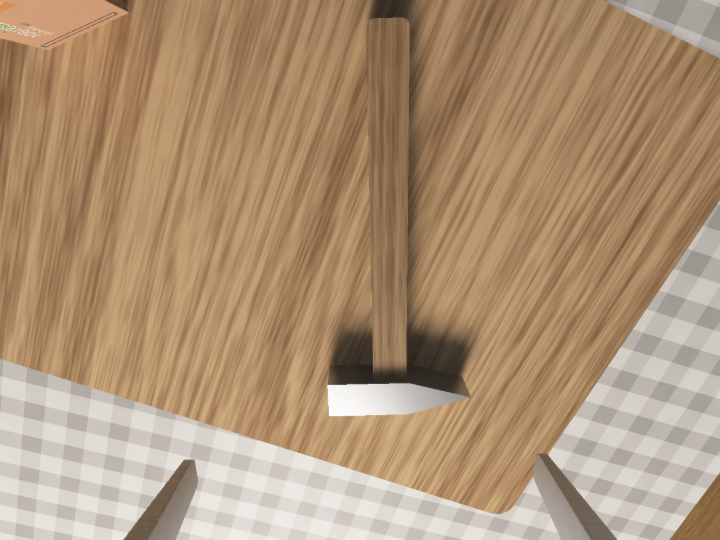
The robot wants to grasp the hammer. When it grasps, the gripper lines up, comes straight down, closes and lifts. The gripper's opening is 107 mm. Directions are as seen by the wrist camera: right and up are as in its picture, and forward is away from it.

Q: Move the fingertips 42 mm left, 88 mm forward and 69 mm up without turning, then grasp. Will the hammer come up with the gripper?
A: No.
